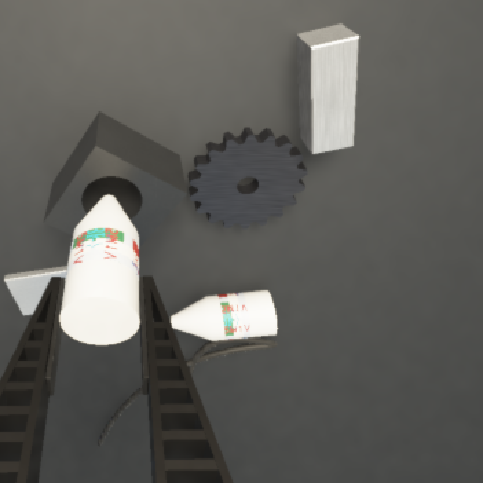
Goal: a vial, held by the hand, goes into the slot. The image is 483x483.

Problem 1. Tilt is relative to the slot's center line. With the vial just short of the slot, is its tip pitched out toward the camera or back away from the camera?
Out toward the camera
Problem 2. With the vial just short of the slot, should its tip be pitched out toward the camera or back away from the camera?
Back away from the camera
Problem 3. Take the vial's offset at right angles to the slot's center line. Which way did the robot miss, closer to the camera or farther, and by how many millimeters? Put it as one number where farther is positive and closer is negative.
-1.1 mm
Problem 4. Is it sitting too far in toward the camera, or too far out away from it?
Too far in toward the camera
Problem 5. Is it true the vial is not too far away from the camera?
Yes
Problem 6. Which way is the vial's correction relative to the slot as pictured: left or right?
Right
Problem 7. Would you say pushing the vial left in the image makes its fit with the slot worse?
Yes
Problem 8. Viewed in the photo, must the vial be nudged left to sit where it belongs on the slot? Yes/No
No
